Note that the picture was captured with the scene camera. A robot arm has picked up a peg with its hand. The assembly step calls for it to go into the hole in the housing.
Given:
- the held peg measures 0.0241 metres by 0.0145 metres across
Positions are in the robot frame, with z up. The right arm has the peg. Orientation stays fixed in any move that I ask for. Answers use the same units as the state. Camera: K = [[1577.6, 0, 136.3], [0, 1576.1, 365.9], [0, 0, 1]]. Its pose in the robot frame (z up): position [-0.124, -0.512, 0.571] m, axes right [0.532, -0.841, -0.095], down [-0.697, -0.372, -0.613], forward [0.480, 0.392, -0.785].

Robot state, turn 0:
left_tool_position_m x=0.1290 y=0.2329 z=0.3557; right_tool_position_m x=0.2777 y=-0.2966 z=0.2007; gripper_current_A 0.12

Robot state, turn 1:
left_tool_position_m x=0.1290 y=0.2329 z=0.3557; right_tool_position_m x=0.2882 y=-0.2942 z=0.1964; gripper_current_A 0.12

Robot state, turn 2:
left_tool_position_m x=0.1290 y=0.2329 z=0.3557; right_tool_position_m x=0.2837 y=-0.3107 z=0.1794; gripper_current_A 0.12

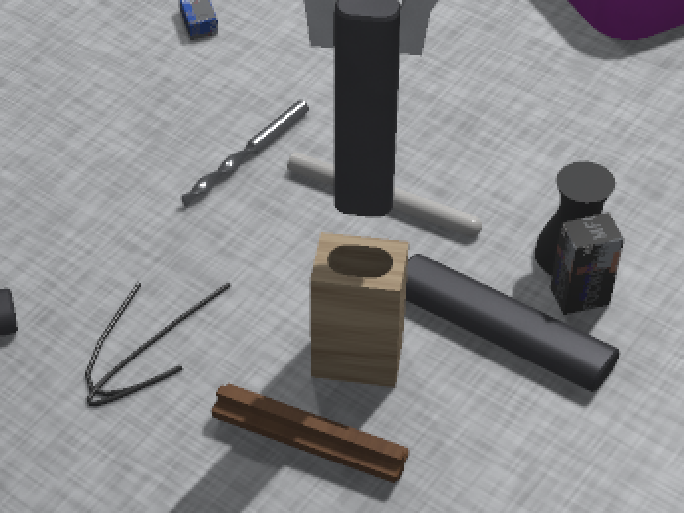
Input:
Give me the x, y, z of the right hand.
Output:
x=0.2837 y=-0.3107 z=0.1794
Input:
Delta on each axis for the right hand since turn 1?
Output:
x=-0.0045 y=-0.0165 z=-0.0170
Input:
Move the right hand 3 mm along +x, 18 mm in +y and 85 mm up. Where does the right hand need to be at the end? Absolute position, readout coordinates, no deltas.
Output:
x=0.2867 y=-0.2927 z=0.2644
